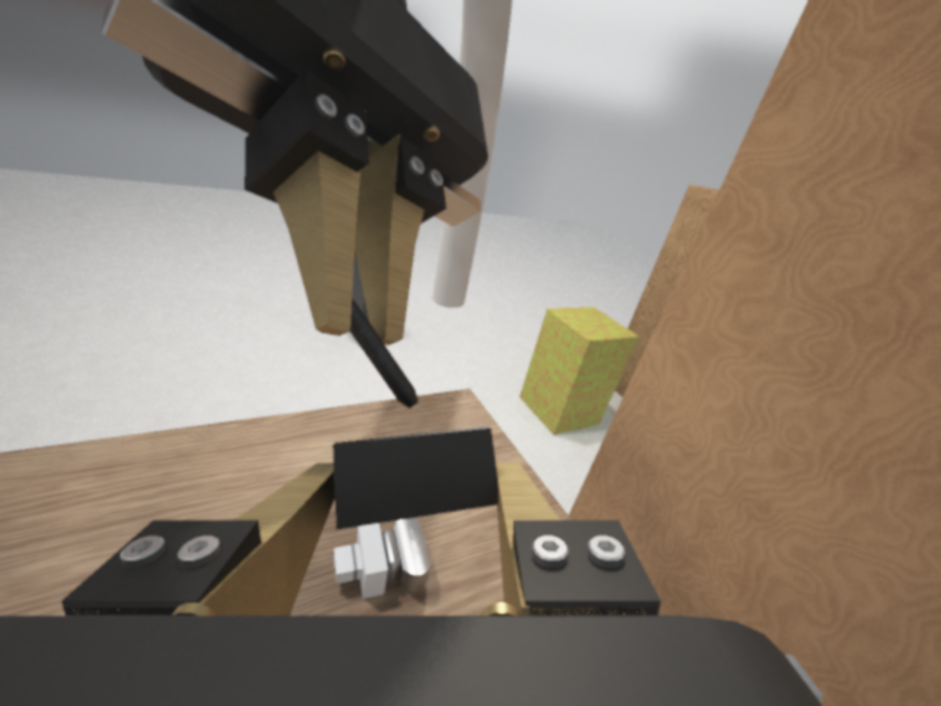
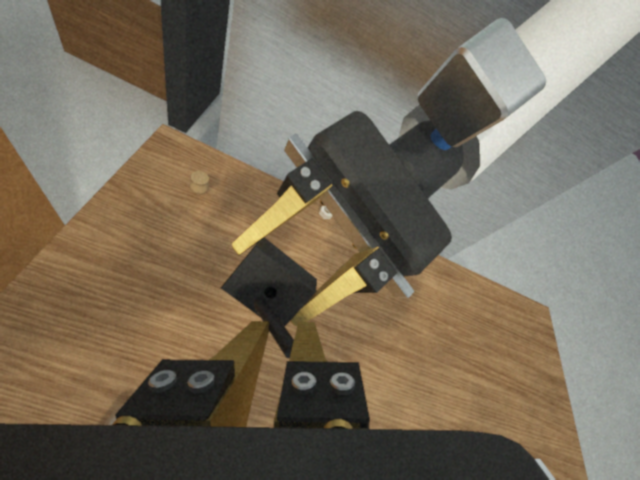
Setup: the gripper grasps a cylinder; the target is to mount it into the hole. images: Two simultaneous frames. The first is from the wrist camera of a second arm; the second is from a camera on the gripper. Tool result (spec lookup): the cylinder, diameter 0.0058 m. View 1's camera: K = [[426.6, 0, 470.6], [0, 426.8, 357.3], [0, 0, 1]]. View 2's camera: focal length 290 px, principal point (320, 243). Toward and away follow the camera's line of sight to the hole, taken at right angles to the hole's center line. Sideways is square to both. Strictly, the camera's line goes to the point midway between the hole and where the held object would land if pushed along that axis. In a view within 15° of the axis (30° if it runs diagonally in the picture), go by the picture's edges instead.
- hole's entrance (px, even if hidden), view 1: (404, 439)
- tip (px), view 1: (413, 405)
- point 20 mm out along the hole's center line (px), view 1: (397, 364)
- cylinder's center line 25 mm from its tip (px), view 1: (360, 328)
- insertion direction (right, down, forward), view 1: [0.12, 0.96, -0.24]
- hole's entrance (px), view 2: (270, 292)
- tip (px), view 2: (257, 300)
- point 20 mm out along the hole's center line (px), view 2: (262, 312)
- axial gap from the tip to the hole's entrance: 9.0 mm
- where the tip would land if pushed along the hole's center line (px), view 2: (261, 291)
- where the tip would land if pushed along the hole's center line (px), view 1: (416, 438)

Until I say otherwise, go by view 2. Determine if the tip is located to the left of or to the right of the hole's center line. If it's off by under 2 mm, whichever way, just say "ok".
left

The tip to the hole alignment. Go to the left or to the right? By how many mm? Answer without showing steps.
right, 4.0 mm

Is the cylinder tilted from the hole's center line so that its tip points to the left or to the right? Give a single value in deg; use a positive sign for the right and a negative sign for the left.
-33

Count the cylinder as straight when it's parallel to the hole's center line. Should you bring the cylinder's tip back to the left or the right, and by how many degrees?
The right, 33°

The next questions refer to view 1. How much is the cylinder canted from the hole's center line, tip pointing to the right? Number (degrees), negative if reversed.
29

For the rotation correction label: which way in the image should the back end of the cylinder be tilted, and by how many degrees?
Right, 29°

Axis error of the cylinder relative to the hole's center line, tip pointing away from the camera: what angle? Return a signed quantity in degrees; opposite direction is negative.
17

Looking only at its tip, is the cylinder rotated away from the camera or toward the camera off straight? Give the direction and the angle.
Away from the camera, 17°
